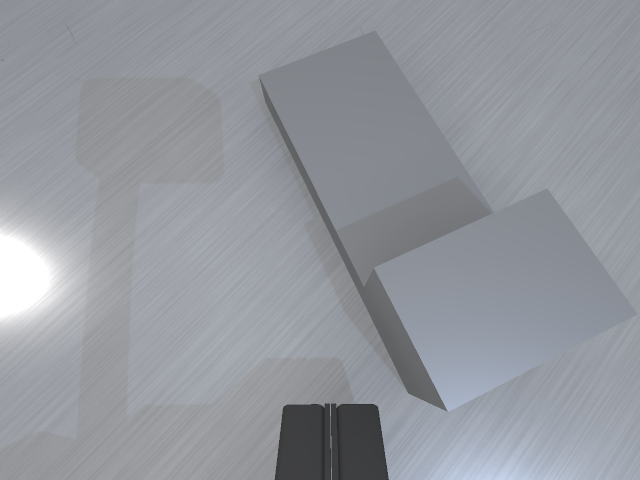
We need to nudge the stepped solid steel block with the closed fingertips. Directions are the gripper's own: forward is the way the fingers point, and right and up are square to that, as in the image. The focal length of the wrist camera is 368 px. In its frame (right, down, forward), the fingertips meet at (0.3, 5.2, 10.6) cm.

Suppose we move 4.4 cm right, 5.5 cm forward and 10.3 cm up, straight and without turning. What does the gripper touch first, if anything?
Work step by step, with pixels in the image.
Path of the gripper's tip: (330, 420) to (478, 9)
Height above the table: 1.4 cm to 5.0 cm
After 1.8 cm, a finger hits the stepped solid steel block at (399, 346).
Answer: The stepped solid steel block
